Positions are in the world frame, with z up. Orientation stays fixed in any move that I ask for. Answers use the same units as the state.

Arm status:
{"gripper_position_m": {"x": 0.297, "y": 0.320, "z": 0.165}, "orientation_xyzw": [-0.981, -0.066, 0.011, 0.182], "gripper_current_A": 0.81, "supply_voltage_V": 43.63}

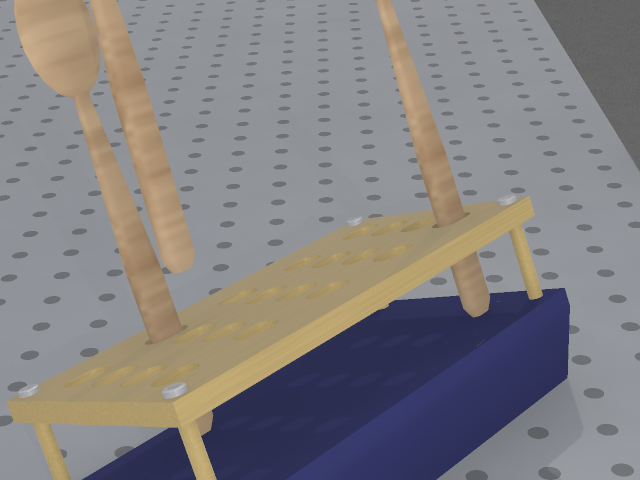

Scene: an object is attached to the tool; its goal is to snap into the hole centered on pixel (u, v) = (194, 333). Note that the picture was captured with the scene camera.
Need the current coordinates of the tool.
{"x": 0.297, "y": 0.320, "z": 0.165}
